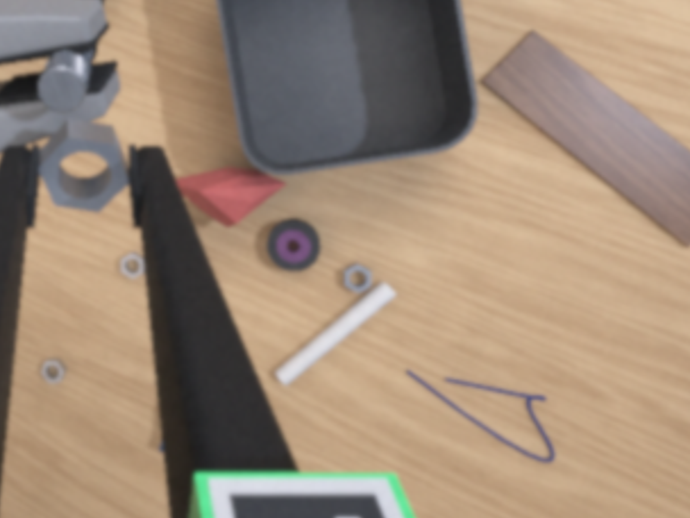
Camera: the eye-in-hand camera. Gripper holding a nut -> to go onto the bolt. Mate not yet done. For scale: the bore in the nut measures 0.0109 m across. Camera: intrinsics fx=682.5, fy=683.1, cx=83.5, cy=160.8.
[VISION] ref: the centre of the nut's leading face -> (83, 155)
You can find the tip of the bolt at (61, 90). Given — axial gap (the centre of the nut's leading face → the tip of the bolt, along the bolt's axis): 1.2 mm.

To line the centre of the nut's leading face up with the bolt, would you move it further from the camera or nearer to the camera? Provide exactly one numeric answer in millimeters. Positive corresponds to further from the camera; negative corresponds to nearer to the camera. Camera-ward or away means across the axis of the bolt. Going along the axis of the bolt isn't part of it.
-12.6

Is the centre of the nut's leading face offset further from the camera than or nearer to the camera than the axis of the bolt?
Further

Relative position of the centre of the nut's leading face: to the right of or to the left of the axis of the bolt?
Right

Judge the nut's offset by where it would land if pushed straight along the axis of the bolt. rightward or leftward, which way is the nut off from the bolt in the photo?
rightward

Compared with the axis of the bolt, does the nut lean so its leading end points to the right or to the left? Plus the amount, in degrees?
4 degrees left

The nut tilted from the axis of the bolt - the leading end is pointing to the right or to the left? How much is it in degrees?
4 degrees left

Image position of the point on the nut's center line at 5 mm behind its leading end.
(83, 167)

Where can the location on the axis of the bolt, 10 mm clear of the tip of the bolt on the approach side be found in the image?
(57, 106)

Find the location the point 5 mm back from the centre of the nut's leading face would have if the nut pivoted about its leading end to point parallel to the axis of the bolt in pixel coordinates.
(82, 164)

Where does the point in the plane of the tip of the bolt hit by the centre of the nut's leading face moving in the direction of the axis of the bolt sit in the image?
(84, 153)

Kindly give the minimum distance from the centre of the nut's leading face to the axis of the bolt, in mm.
14.4
